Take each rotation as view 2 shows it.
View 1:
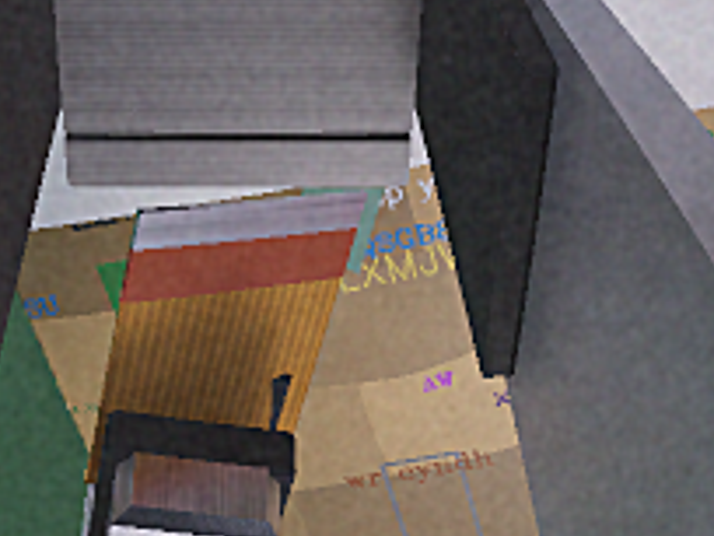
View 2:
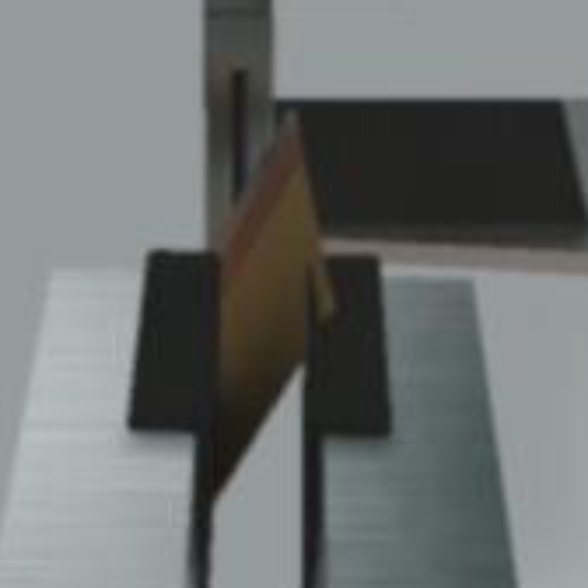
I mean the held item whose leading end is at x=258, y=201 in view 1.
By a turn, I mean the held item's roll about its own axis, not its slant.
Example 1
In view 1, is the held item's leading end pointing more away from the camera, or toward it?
toward
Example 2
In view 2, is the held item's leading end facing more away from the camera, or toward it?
away
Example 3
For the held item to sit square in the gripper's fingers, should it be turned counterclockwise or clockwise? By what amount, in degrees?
25.5° counterclockwise
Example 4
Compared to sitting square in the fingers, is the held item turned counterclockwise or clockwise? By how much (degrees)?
25.5° clockwise
